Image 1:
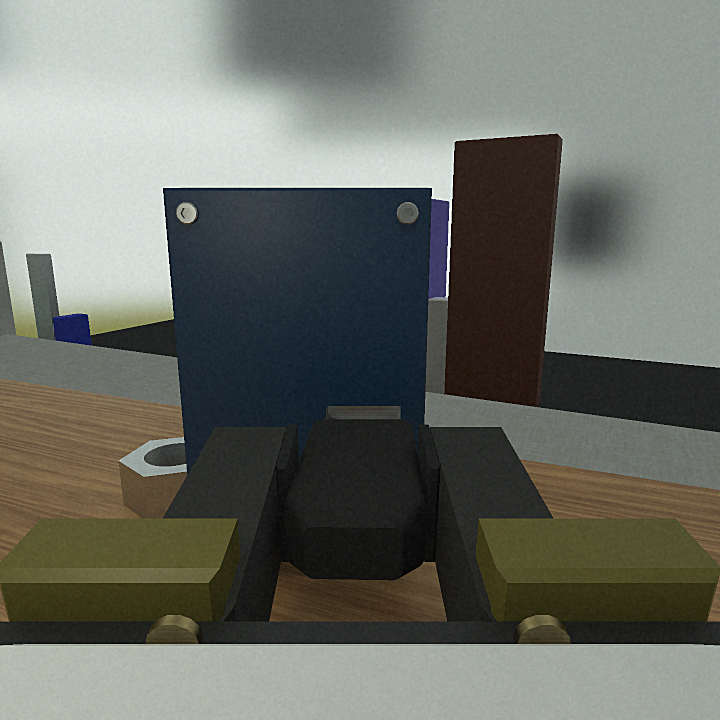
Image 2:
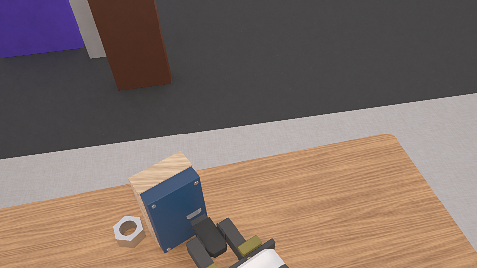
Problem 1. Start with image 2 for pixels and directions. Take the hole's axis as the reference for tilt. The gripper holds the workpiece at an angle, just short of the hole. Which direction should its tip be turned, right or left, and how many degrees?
Left, 2 degrees
